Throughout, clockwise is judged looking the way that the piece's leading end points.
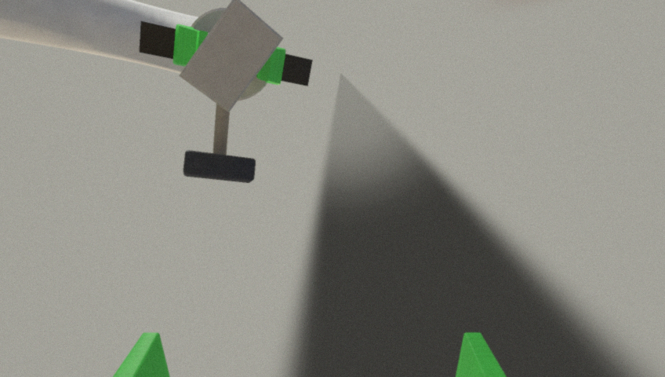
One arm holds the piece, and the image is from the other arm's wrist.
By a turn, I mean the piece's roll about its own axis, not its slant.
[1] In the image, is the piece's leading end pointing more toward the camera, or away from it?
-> Toward
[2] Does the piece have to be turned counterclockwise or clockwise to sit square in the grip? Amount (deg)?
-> Clockwise, 27.7 degrees
